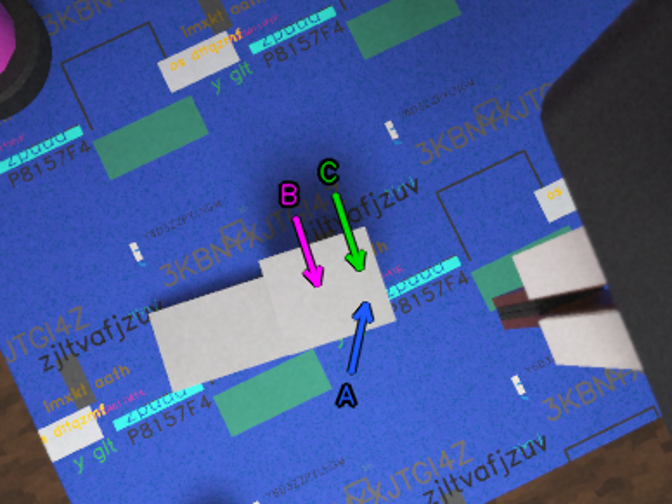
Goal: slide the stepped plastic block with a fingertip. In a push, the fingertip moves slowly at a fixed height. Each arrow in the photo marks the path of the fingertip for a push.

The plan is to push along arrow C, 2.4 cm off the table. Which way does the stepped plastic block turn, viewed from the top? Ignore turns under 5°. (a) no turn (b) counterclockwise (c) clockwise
c

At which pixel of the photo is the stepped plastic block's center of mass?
[306, 303]

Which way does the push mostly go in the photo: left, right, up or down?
down
